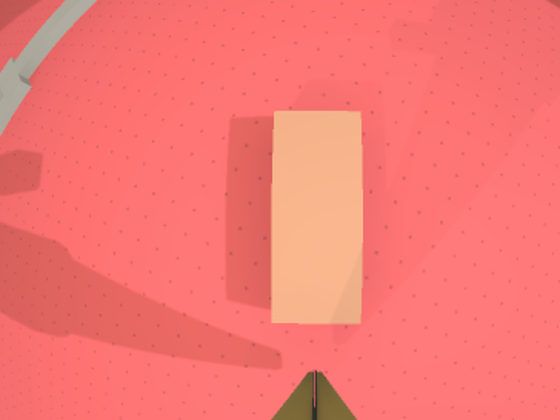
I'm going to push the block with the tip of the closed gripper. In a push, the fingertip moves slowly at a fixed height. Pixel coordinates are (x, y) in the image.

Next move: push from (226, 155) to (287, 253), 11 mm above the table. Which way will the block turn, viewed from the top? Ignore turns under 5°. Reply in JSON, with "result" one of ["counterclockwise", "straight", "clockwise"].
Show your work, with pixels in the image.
In the image, it goes mostly down.
The center of mass is at (317, 216).
The push's line passes left of the center of mass.
Pushing down, left of the center of mass, turns it counterclockwise.
Answer: {"result": "counterclockwise"}
